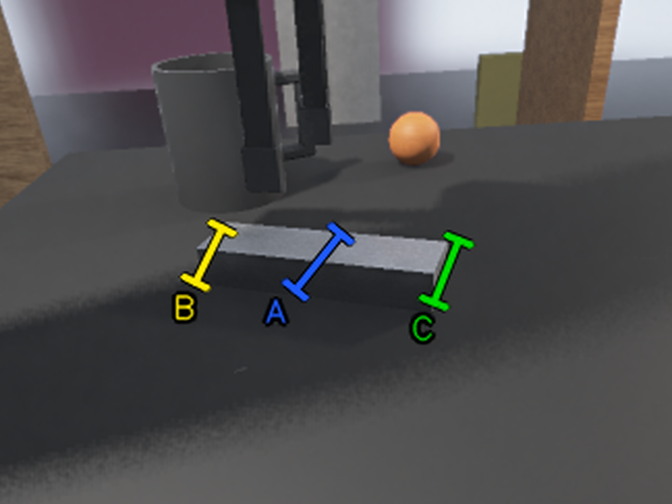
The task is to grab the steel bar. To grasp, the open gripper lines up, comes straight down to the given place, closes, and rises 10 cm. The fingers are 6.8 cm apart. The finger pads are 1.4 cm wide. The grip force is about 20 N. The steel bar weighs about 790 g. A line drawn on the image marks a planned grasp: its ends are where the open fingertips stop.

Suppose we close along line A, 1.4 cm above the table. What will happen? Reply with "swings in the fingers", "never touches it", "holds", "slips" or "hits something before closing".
holds
